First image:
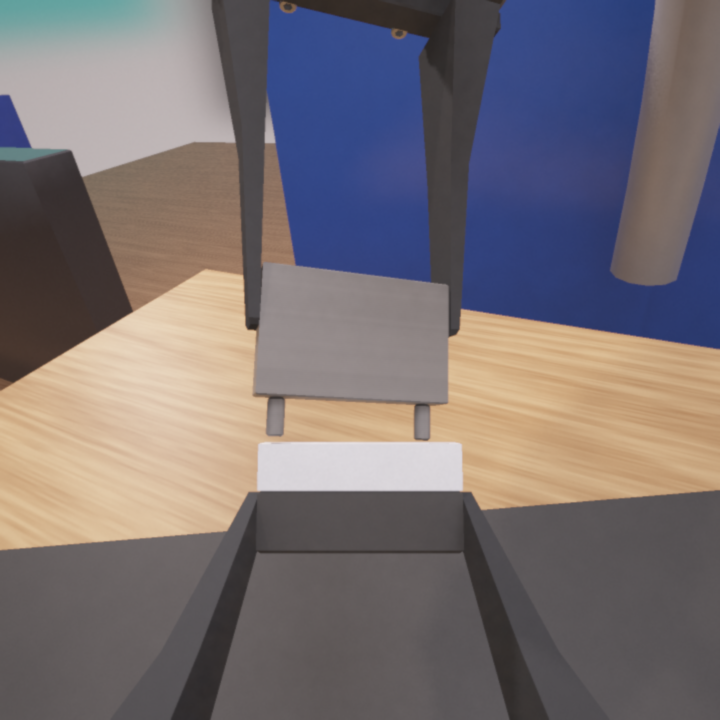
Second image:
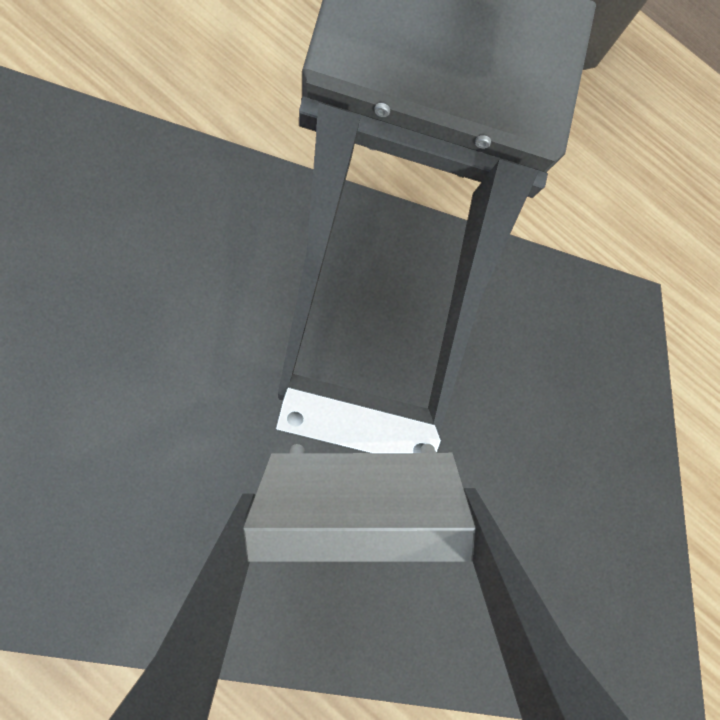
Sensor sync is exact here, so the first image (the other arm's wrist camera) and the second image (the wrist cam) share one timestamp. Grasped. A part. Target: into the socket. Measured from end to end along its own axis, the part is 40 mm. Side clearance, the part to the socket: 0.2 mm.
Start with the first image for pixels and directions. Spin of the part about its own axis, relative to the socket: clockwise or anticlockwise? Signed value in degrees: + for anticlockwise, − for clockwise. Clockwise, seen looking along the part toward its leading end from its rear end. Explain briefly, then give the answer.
Across its leading end, its midline runs from (265, 436) to (429, 440)
Matched to the socket, that would run from (266, 436) to (436, 441)
So it's rolled about 17° anticlockwise
Answer: 17

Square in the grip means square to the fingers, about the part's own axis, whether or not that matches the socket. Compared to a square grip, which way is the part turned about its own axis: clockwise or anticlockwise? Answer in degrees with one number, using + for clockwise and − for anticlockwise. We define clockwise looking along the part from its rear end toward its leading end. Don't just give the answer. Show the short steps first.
Across its leading end, its midline runs from (265, 436) to (429, 440)
Square in the fingers, that would run from (265, 436) to (429, 440)
So it's rolled about 0°
Answer: 0

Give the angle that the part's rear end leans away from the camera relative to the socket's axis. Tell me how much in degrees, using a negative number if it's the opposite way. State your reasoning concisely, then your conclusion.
Leading end at (351, 438)
30 mm back along its center line: (354, 318)
If it were straight, that would be at (351, 317)
The difference has a component of 1.0 px further from the camera
At about 0.82 px/mm, that's 1.0 / 0.82 = 1.2 mm
Its rear end leans asin(1.2 / 30) = 2° that way, so its leading end points nearer to the camera
Answer: 2

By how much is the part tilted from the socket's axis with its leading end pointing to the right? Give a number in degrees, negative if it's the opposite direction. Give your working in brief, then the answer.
Leading end at (351, 438)
30 mm back along its center line: (354, 318)
If it were straight, that would be at (351, 317)
The difference has a component of 3.2 px to the right
At about 3.98 px/mm, that's 3.2 / 3.98 = 0.8 mm
Its rear end leans asin(0.8 / 30) = 2° that way, so its leading end points to the left
Answer: -2

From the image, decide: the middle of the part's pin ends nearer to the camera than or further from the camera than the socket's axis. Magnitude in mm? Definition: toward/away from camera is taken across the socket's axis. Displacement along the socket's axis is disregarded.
Further, 3.7 mm

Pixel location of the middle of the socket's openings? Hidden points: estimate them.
(359, 443)

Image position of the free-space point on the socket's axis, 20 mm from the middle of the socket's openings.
(359, 358)

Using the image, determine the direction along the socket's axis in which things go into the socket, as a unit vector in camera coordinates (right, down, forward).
[0.00, 0.99, -0.12]

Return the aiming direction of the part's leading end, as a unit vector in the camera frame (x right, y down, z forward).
[-0.03, 0.99, -0.16]

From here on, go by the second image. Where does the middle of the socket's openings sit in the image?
(358, 434)

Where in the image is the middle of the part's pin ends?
(362, 449)

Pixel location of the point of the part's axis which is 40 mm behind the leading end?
(358, 544)

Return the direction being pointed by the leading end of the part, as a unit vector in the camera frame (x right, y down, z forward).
[0.02, -0.33, 0.94]

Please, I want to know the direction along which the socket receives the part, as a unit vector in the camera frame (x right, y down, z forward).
[-0.01, -0.30, 0.95]

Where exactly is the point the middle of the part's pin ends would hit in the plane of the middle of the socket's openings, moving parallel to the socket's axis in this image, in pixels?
(362, 447)

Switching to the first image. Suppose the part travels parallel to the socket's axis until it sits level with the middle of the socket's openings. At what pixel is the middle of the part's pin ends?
(351, 442)
